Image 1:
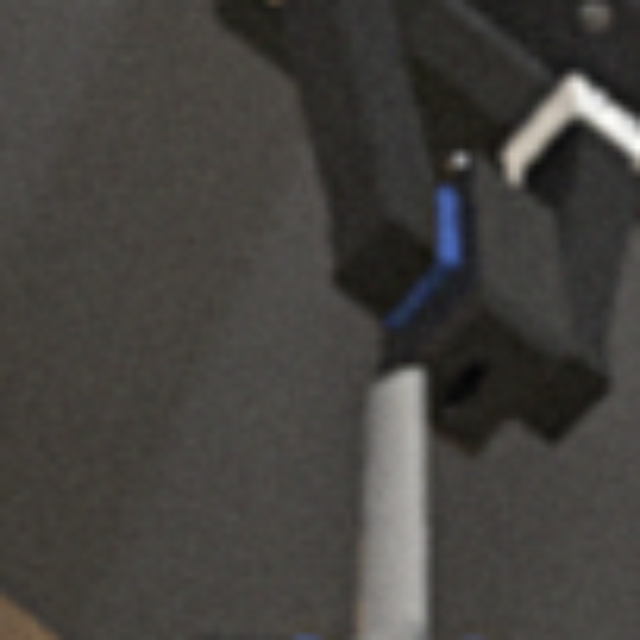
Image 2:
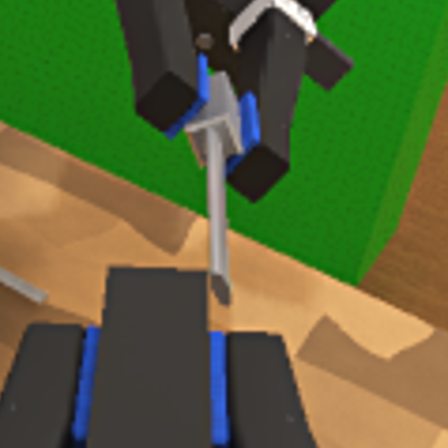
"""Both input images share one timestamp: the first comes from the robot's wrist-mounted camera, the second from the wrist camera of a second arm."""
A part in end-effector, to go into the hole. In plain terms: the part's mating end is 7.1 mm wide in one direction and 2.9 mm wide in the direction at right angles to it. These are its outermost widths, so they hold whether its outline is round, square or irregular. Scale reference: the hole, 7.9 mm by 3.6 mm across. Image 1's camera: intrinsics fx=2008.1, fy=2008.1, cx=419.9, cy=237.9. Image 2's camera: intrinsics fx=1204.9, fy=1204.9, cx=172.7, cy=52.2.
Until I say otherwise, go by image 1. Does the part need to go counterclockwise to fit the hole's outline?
Yes

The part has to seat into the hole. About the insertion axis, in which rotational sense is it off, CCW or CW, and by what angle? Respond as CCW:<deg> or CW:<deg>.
CW:23.4

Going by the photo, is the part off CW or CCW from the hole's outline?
It's off 23.4° CW.

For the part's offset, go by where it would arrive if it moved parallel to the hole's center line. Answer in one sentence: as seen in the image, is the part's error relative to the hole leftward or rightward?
Its error is leftward.

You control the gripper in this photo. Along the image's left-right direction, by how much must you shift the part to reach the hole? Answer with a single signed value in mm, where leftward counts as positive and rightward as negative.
-8.1 mm

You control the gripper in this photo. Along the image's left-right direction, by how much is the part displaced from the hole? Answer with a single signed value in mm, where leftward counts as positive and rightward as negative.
+8.1 mm

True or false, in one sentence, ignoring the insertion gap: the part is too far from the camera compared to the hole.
False, it is not too far from the camera.

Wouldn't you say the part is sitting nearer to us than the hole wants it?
Yes

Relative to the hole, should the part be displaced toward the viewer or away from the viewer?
Away from the viewer

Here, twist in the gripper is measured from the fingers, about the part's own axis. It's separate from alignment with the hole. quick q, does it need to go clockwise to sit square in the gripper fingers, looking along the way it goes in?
yes

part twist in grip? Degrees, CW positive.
-28.8°
